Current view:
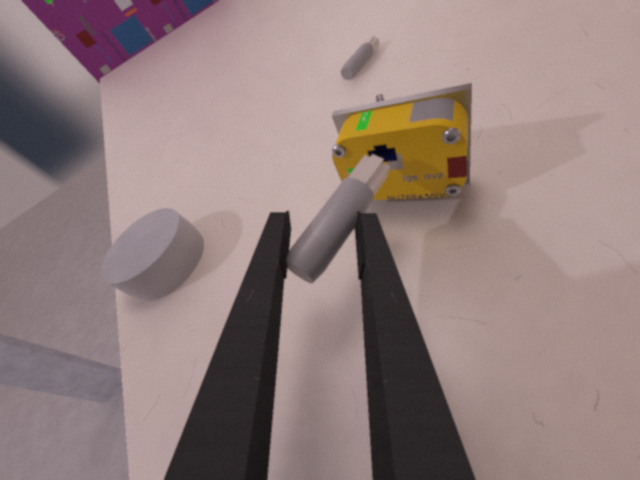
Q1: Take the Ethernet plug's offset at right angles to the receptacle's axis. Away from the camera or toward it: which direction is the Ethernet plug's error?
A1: Toward the camera.

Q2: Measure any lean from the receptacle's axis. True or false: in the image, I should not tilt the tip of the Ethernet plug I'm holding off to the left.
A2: False

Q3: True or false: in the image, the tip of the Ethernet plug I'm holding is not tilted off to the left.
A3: True

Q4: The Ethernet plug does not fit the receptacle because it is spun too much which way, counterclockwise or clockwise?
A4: clockwise

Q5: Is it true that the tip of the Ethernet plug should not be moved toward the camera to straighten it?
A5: Yes

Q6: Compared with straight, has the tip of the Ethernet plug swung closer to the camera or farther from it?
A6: closer

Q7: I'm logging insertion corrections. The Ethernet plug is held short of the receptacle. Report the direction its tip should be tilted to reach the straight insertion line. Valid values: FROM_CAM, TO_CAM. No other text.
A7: FROM_CAM

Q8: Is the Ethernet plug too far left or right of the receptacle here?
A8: left

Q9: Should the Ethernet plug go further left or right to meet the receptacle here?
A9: right

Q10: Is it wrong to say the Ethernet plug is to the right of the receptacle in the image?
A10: Yes
